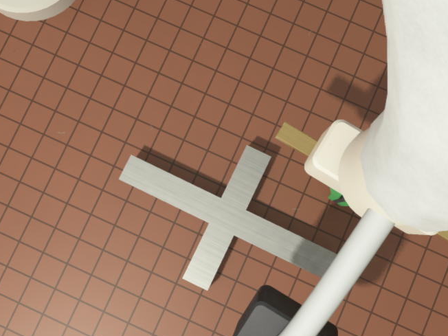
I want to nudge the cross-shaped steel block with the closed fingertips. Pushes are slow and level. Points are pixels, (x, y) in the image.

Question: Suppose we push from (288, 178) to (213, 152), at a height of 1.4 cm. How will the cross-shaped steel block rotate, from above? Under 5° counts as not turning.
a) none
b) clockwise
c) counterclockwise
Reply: c
